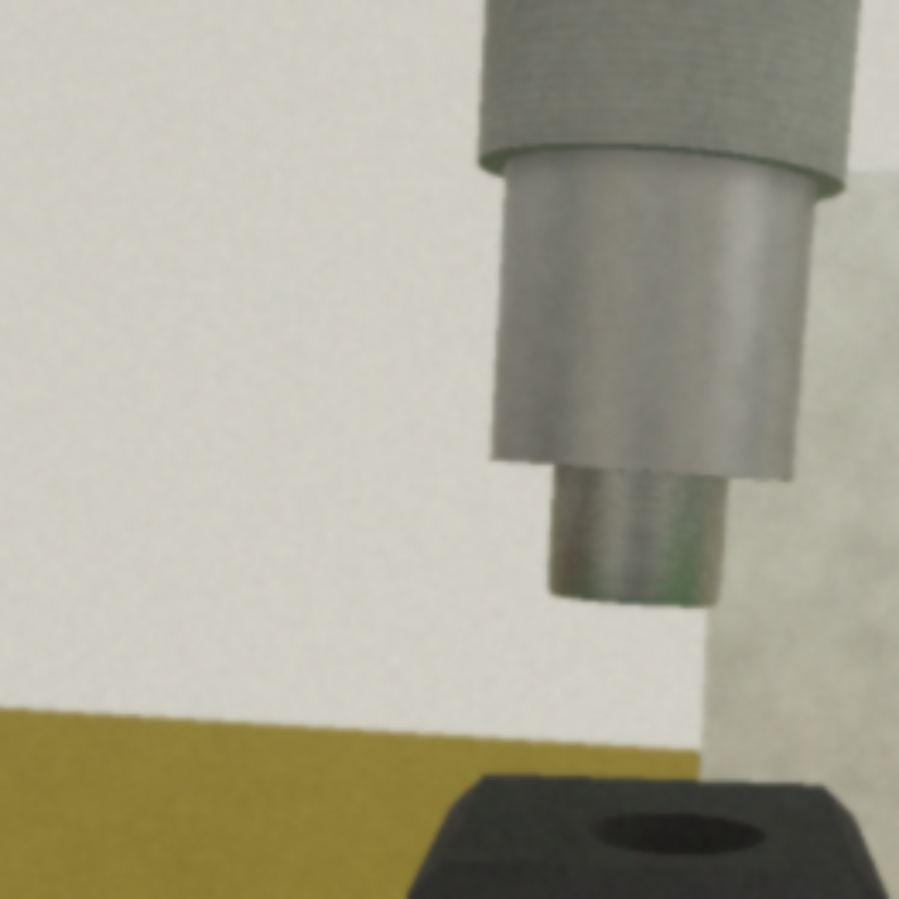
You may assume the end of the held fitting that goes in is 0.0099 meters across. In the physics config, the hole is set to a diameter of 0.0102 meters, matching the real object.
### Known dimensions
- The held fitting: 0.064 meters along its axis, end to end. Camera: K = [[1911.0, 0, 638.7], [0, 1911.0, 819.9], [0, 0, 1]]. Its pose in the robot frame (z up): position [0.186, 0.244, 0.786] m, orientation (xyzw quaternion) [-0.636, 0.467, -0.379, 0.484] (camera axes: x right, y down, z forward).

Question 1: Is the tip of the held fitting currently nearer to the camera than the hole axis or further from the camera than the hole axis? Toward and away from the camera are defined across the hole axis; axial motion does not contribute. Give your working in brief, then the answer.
Tip at x=632, y=599, hole at x=676, y=832
Gap along the axis ≈ 13.0 mm
Pushed straight in, it lands at x=626, y=824
Its miss has a component of 7.1 px further from the camera
Scale that way ≈ 4.05 px/mm
Offset = 7.1 / 4.05 = 1.8 mm
Answer: Further

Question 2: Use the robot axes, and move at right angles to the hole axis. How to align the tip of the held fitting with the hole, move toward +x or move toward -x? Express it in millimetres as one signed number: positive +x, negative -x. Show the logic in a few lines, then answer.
Move to the right ≈ 2.9 mm, along [0.26, -0.96, 0.00]
Move further from the camera ≈ -1.8 mm, along [0.96, 0.26, -0.02]
x: 2.9 × 0.26 + -1.8 × 0.96 = -1.0 mm
Answer: -1.0

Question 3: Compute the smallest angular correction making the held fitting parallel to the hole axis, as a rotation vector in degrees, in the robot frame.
[-1, -4, 0]

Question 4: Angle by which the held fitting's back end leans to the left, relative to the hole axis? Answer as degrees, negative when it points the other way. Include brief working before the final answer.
Tip at x=632, y=599
20 mm back along its center line: x=657, y=232
If it were straight, that would be at x=643, y=229
The difference has a component of 13.7 px to the right
At about 18.44 px/mm, that's 13.7 / 18.44 = 0.7 mm
Its back end leans asin(0.7 / 20) = 2° that way, so its tip points to the left
Answer: -2

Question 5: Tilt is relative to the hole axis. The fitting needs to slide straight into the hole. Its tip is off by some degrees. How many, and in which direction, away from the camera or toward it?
3 degrees, toward the camera.

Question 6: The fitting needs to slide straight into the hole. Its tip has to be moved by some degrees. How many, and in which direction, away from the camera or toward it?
3 degrees, away from the camera.

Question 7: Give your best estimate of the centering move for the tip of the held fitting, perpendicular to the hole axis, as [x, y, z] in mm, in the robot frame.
[-0.9, -3.2, 0.0]

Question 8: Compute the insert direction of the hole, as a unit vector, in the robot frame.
[-0.02, 0.00, -1.00]

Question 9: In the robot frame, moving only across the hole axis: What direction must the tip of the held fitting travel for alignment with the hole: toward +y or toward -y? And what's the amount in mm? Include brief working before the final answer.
Move to the right ≈ 2.9 mm, along [0.26, -0.96, 0.00]
Move further from the camera ≈ -1.8 mm, along [0.96, 0.26, -0.02]
y: 2.9 × -0.96 + -1.8 × 0.26 = -3.3 mm
Answer: 3.3 mm -y
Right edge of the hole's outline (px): x=765, y=835
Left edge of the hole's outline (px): x=587, y=830
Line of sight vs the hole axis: 76 degrees
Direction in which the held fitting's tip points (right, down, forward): [-0.07, 0.98, 0.17]
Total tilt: 4 degrees
